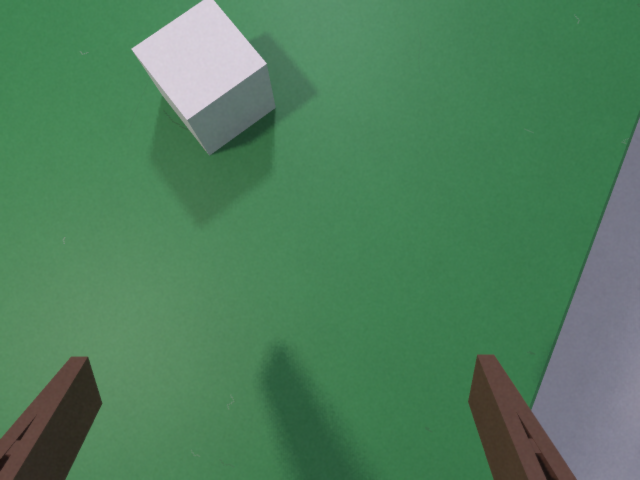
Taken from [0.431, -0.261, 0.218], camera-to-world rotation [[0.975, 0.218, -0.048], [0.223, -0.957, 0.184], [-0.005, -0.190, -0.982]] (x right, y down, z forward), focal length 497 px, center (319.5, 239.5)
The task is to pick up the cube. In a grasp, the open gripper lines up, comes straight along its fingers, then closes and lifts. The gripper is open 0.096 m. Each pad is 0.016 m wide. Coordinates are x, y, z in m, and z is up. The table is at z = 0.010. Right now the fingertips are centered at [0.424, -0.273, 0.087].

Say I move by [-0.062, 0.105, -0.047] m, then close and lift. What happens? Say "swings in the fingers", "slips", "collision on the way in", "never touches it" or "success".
success

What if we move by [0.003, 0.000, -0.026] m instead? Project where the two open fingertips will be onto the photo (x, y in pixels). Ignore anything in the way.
[143, 375] and [456, 373]

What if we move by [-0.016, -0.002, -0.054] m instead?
[119, 364] and [384, 363]
